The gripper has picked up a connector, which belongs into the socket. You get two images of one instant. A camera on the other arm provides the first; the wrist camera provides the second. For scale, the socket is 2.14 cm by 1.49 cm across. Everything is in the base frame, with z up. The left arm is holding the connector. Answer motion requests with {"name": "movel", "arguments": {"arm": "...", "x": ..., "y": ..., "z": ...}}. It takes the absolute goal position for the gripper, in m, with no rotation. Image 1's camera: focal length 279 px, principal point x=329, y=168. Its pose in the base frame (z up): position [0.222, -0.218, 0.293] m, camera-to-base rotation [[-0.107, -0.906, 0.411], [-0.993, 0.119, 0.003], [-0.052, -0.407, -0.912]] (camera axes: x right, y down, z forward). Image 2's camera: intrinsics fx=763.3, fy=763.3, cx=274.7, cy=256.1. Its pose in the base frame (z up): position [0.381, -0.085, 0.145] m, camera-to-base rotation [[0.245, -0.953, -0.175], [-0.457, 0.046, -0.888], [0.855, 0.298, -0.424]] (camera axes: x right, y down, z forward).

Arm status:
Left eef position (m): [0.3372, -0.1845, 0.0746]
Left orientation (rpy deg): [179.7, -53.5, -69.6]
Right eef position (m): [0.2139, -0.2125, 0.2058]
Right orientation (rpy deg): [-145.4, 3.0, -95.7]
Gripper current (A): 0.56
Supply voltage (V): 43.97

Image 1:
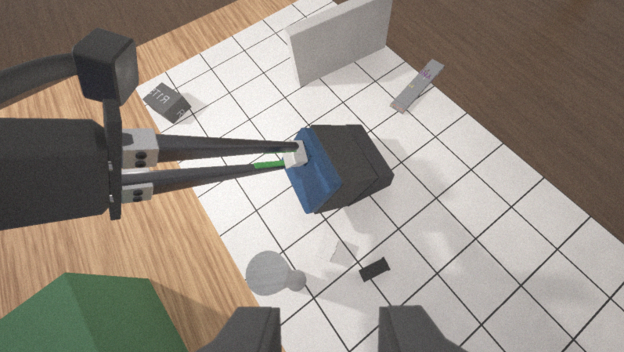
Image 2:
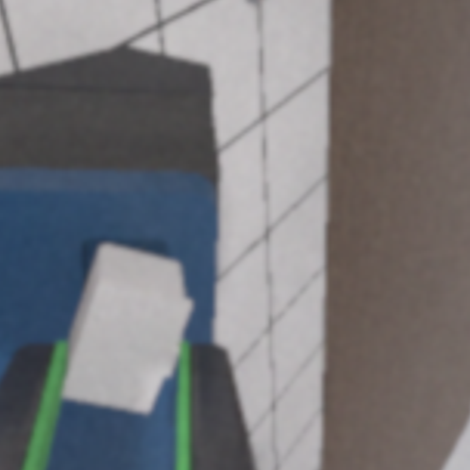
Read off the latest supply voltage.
43.97 V
